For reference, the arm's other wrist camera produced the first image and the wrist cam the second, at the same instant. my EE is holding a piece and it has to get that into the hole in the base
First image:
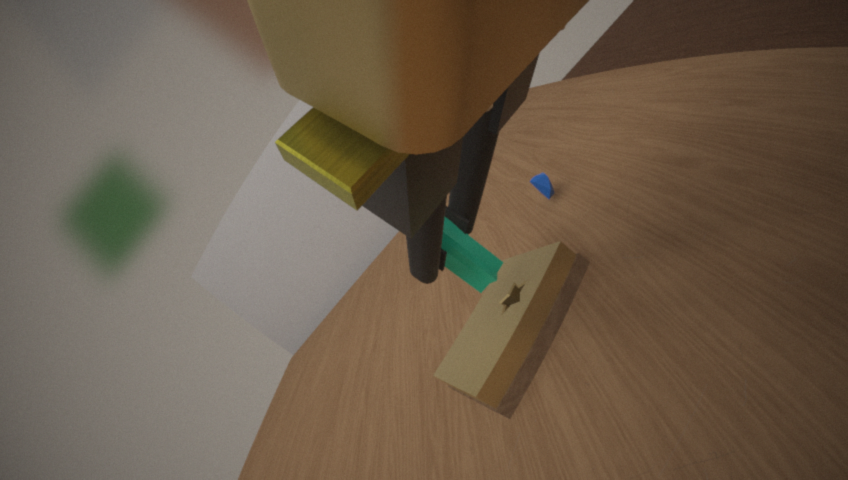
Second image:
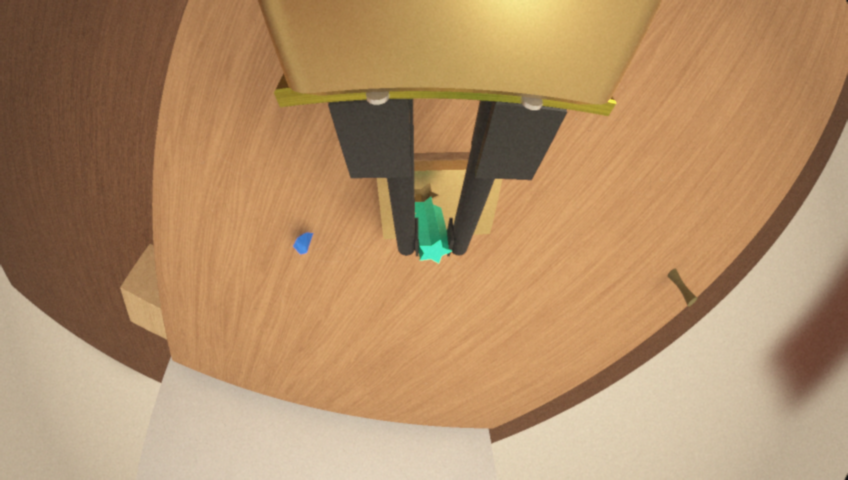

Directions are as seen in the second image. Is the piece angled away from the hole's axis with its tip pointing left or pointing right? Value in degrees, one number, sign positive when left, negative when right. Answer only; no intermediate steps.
1

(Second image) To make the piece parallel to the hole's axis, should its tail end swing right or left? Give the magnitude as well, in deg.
1 degree left

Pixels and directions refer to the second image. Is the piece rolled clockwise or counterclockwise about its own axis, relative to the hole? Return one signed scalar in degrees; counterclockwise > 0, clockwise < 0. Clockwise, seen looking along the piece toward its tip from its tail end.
0

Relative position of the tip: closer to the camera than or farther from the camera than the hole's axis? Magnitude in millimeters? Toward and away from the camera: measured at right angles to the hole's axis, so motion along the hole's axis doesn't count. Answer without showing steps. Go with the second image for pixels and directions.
3.6 mm closer

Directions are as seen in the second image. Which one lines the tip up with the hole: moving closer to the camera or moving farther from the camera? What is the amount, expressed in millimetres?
3.6 mm farther
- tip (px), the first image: (490, 276)
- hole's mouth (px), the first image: (512, 296)
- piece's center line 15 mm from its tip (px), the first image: (466, 258)
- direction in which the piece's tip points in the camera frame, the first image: [0.79, 0.59, 0.17]
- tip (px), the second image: (426, 208)
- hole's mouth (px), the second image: (424, 196)
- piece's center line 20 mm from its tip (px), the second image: (430, 230)
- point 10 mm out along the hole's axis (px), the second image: (425, 206)
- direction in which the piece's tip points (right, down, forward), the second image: [-0.09, -0.68, 0.73]
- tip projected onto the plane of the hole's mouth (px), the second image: (423, 192)
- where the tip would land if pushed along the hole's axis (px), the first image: (515, 295)

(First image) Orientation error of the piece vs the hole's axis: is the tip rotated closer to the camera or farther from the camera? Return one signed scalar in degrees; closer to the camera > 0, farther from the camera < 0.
-4

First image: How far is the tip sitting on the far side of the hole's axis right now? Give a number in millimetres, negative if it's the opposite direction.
-3.4
